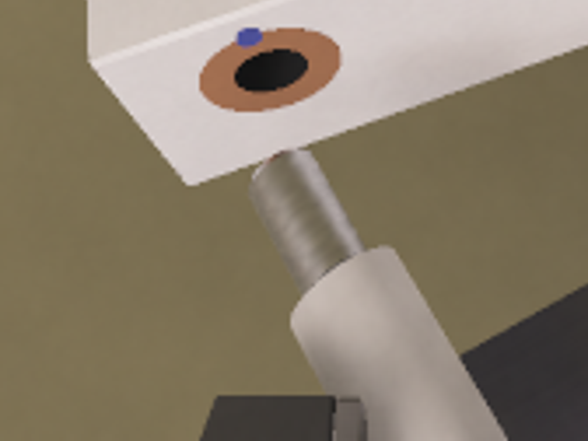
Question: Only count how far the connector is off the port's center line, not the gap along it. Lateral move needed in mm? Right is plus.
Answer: 0.7 mm
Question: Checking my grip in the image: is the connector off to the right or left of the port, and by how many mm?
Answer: Left, 0.7 mm
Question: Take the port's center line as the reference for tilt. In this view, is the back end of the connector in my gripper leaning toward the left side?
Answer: No
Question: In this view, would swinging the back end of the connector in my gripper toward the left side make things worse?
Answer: No
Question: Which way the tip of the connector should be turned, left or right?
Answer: It should be turned to the right.
